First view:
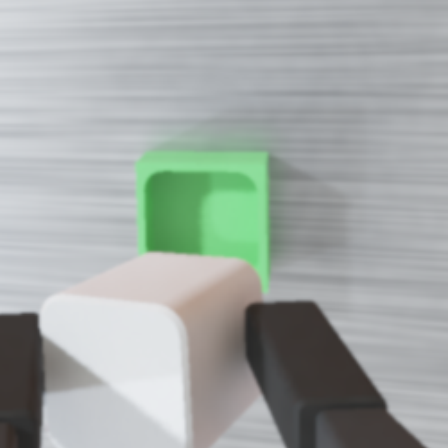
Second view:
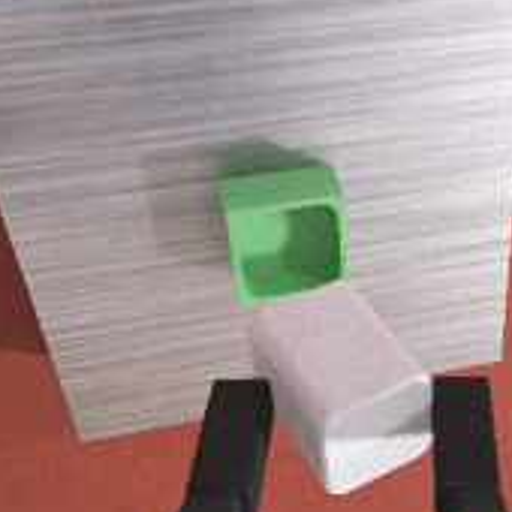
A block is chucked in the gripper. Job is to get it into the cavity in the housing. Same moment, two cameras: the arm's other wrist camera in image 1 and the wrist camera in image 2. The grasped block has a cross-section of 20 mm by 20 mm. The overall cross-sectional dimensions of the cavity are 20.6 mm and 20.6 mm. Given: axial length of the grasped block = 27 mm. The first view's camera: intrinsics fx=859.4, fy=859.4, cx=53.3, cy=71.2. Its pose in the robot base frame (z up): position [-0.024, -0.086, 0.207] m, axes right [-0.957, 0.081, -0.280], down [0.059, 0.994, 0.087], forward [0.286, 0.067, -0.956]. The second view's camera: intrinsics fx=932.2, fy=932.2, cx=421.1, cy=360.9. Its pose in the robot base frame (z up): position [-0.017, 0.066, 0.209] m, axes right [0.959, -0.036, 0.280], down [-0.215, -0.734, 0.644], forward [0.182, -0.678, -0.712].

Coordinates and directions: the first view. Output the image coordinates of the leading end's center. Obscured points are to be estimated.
(199, 323)

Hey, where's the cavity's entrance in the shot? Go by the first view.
(200, 226)

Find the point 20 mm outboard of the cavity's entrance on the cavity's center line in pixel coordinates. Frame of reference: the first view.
(186, 259)

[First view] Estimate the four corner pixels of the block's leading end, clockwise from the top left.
(138, 254), (258, 263), (265, 397), (144, 378)

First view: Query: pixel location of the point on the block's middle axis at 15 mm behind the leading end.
(154, 354)

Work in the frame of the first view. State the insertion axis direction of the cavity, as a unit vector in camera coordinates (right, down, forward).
[0.28, -0.09, 0.96]

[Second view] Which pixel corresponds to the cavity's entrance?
(290, 252)

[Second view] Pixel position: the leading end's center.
(302, 336)

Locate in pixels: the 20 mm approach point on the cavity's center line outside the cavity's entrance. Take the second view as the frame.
(310, 311)

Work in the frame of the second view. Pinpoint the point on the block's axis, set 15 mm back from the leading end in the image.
(344, 390)

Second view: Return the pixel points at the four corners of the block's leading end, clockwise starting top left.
(245, 317), (345, 276), (352, 352), (260, 393)

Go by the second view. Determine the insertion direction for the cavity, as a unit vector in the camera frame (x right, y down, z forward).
[-0.28, -0.64, 0.71]

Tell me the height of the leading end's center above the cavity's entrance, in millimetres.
33.0 mm

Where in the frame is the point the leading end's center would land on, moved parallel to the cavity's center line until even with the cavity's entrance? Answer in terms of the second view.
(271, 232)

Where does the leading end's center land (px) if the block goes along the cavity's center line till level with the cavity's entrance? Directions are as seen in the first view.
(220, 256)

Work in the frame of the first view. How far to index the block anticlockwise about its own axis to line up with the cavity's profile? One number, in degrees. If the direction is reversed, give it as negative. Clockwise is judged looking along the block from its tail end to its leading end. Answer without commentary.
-3

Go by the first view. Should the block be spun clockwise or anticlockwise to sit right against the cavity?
clockwise

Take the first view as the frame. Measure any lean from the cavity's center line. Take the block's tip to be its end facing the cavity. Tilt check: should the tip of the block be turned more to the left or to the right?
left

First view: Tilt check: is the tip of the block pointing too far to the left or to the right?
right

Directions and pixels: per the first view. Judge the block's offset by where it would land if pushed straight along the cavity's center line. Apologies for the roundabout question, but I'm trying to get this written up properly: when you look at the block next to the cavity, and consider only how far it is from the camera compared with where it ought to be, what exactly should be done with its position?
Move it closer to the camera

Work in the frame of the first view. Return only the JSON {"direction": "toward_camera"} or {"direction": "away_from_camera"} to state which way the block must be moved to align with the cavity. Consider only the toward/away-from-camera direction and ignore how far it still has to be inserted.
{"direction": "toward_camera"}

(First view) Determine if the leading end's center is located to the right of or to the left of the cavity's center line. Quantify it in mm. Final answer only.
Right, 5.2 mm

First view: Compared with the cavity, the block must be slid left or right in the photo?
Left

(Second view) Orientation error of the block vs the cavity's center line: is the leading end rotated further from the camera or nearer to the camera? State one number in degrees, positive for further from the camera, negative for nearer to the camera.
-6

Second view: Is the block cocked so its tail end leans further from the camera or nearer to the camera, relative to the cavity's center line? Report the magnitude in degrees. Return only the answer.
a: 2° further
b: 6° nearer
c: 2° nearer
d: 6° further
d
